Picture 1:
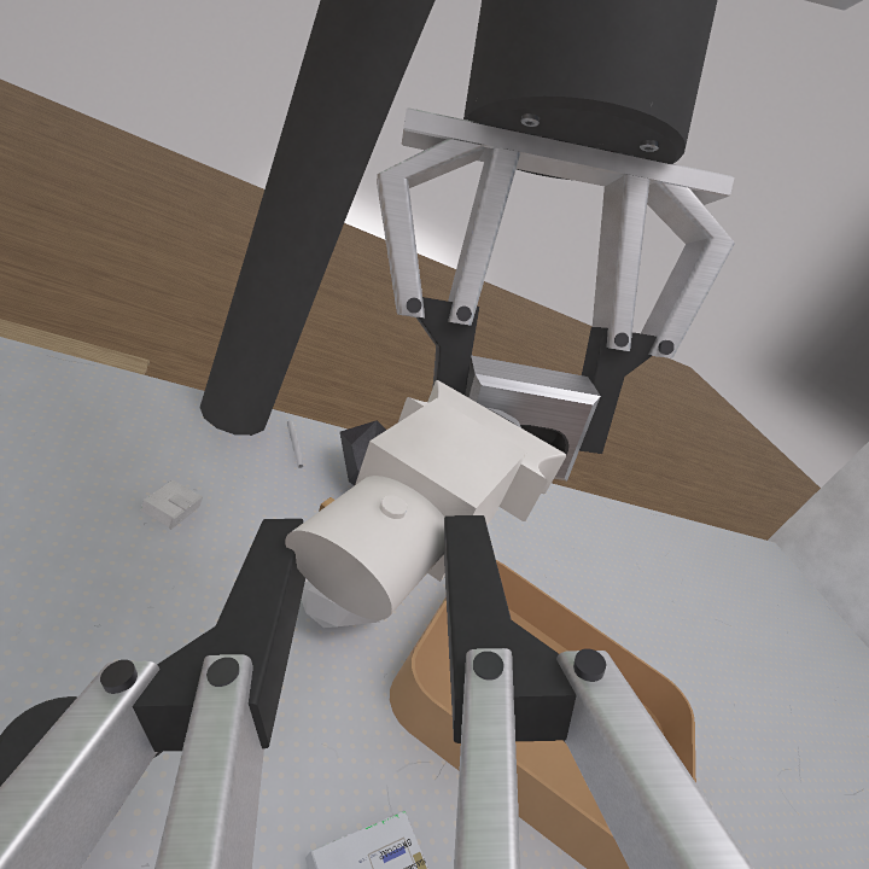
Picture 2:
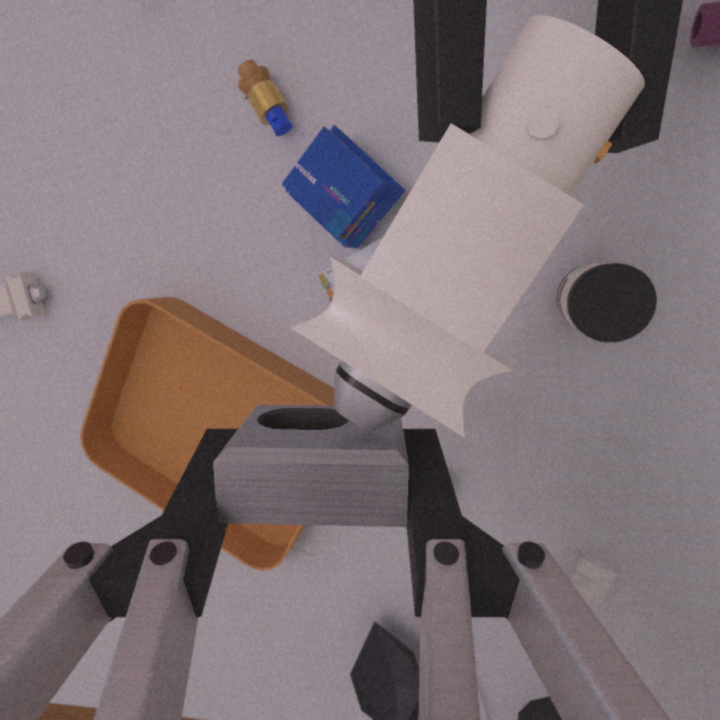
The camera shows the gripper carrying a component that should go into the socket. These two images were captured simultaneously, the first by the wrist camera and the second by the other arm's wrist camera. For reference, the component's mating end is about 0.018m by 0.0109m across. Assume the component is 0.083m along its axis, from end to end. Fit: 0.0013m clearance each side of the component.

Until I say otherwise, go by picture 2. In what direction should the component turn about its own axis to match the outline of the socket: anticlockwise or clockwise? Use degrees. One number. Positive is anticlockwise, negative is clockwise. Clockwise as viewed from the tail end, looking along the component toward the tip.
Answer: 8
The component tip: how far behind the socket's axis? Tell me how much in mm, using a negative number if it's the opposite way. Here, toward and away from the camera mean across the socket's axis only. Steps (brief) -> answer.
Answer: Picture 2: tip at (354, 417), socket at (303, 418)
Picture 1: tip at (504, 423), socket at (534, 447)
Let g be the gap along the axis, d the offset away from picture 2's camera, and s the offset to the right in picture 2
s ≈ 11.6 mm
In picture 2 it looks -0.3 mm out along the axis: 0.94 g + 0.34 d - 0.02 s = -0.3
In picture 1 it looks -9.6 mm out along the axis: 0.56 g + 0.74 d - 0.38 s = -9.6
Solving: g = 3.4 mm, d = -9.6 mm
Answer: -9.6
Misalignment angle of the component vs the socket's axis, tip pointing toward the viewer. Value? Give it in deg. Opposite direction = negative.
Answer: -4
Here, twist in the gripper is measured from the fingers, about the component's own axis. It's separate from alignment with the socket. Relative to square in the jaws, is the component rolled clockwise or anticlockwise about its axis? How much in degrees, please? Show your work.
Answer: Across its tip, its midline runs from (334, 405) to (373, 430)
Square in the fingers, that would run from (334, 408) to (373, 426)
So it's rolled about 21° clockwise
Answer: 21° clockwise
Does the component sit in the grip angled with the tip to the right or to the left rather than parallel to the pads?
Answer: left
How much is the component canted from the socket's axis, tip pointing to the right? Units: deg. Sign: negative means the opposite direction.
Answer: -30
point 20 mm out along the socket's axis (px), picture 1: (546, 484)
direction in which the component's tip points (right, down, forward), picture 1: [0.46, -0.35, 0.82]
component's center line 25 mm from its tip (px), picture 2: (415, 322)
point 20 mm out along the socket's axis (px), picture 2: (302, 336)
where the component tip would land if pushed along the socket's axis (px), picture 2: (354, 432)
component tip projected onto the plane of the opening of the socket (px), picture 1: (503, 417)
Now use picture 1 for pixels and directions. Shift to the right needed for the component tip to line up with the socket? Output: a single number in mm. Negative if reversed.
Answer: 6.4
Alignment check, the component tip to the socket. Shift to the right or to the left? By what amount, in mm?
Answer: 6.4 mm right
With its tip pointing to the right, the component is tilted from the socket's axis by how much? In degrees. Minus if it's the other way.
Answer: 26
